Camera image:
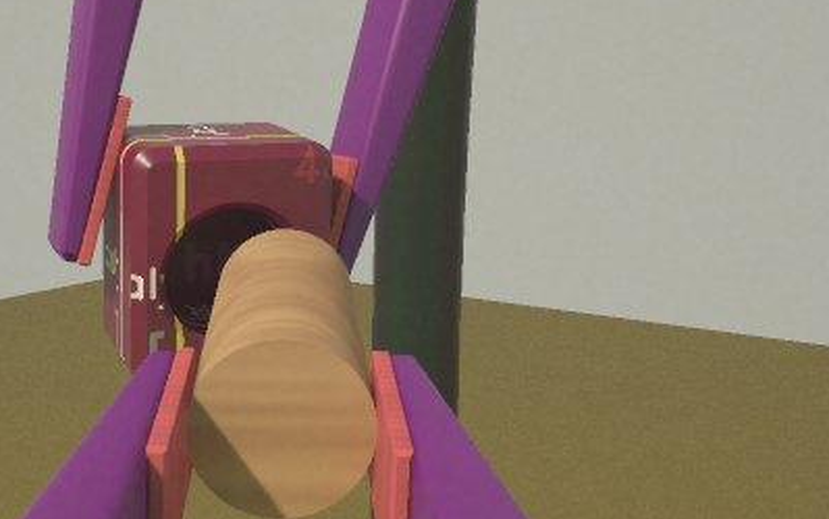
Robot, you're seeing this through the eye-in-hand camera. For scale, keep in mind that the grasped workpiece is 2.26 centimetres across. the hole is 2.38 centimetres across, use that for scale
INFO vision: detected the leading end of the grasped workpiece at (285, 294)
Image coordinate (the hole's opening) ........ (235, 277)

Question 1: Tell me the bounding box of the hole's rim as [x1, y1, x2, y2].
[167, 210, 299, 343]
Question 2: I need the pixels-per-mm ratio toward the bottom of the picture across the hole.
5.6
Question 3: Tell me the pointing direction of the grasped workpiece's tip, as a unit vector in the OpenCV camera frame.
[-0.05, -0.20, 0.98]
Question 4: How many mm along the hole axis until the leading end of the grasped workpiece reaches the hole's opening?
5.6 mm
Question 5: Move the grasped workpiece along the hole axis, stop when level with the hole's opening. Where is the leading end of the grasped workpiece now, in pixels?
(274, 284)
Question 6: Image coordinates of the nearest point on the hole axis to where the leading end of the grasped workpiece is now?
(245, 287)
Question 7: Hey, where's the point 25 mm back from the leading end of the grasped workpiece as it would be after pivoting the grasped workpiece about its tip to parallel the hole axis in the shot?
(344, 343)
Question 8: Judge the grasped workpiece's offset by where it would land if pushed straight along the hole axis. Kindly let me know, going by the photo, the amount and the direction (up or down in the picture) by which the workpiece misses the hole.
Down, 2.2 mm
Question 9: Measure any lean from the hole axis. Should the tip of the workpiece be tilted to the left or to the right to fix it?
The tip should be tilted to the left.
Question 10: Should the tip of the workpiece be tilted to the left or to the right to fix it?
The tip should be tilted to the left.
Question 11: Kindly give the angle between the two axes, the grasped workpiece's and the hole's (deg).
21
